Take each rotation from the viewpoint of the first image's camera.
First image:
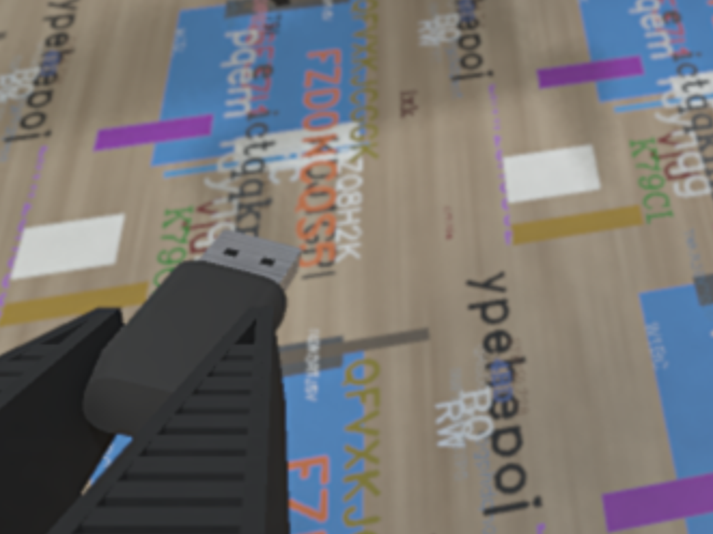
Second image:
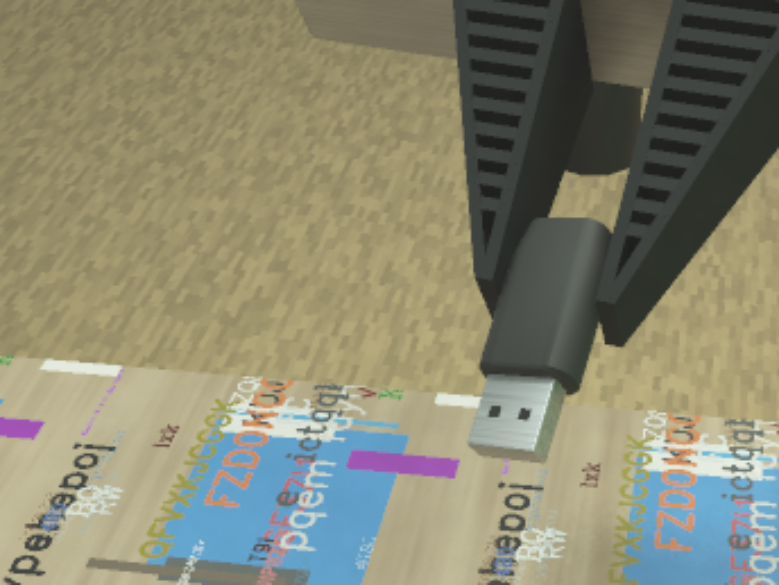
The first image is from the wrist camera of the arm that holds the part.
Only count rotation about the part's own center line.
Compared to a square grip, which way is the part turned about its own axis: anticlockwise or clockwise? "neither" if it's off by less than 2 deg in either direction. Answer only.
Clockwise
